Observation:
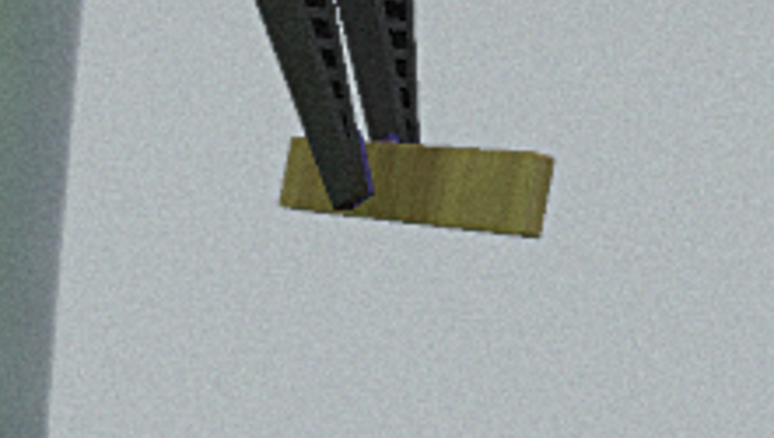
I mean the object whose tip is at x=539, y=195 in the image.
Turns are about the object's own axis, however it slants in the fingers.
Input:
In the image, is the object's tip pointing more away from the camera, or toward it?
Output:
toward
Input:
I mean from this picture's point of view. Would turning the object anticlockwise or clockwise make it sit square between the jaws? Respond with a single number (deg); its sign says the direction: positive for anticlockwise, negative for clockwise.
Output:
7
